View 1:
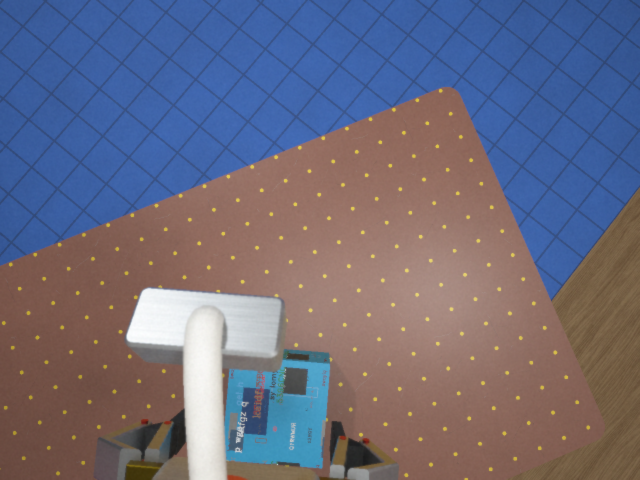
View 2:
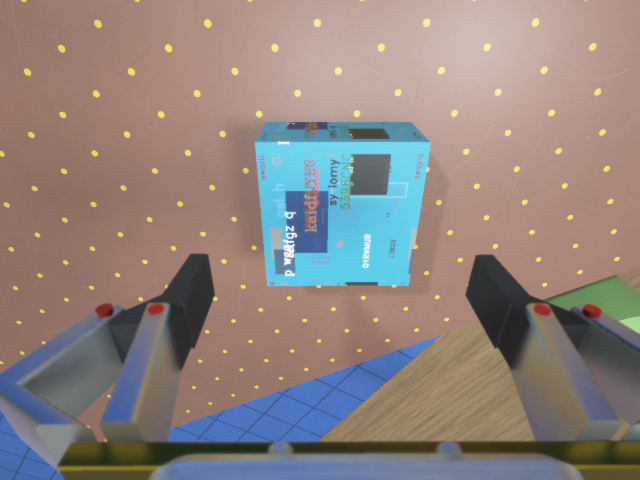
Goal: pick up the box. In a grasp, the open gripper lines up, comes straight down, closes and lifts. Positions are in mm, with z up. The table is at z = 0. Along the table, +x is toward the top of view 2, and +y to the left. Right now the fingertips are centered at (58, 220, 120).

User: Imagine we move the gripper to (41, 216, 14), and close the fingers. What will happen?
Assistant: It's held firmly, and lifts cleanly.
